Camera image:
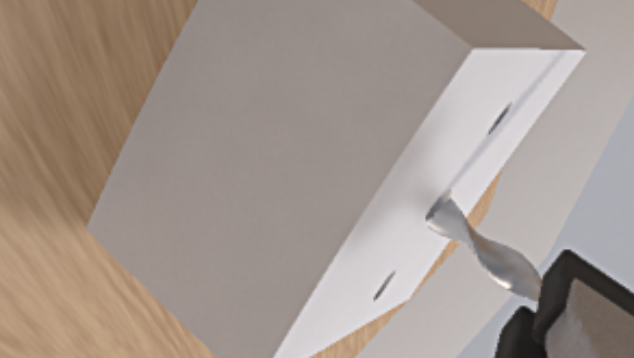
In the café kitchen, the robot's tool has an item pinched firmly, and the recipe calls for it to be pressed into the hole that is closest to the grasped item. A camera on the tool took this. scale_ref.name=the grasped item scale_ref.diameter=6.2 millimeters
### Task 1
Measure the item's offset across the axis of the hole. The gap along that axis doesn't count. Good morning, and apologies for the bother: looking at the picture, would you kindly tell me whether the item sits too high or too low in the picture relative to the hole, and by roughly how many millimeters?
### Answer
Too low, by 1.0 mm

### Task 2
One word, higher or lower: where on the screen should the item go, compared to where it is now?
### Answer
higher

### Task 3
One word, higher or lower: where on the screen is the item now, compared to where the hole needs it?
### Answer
lower

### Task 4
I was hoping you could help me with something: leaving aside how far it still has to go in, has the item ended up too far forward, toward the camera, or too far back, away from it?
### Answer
forward

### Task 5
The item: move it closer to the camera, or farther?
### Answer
Farther

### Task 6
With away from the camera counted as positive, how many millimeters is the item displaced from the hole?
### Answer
-2.5 mm
